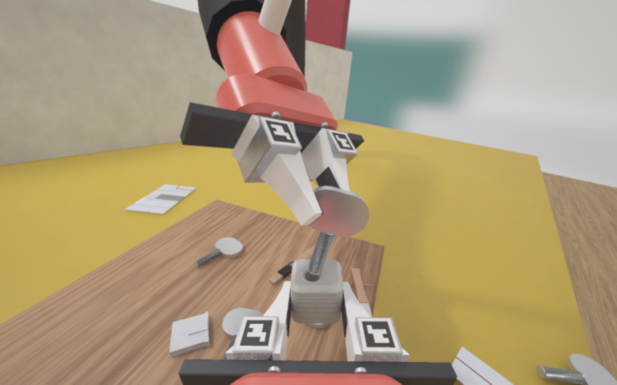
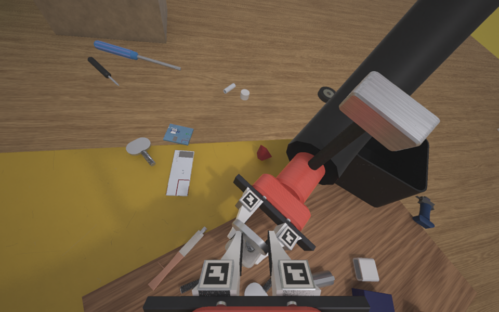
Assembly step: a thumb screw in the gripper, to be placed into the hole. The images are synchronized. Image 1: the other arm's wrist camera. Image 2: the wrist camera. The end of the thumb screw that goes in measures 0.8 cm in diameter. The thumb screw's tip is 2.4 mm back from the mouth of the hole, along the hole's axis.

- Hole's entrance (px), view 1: (312, 274)
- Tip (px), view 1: (314, 270)
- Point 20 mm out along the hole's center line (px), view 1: (312, 245)
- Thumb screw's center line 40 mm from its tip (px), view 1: (336, 208)
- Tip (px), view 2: (250, 246)
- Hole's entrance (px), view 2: (251, 246)
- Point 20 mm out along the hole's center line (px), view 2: (256, 245)
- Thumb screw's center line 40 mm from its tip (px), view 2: (249, 236)
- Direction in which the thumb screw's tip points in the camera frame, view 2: [0.00, 0.57, 0.82]
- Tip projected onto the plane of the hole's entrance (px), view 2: (249, 246)
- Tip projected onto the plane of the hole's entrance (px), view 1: (314, 273)

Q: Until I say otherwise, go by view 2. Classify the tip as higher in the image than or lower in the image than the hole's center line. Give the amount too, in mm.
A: 0.0 mm

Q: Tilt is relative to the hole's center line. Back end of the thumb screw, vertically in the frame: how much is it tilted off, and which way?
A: 7.9°, up

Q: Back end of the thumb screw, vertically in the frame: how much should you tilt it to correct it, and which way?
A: 7.9°, down

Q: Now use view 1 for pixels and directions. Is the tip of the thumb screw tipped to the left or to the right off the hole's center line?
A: Left

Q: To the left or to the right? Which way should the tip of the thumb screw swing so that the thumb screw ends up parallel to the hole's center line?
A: Right
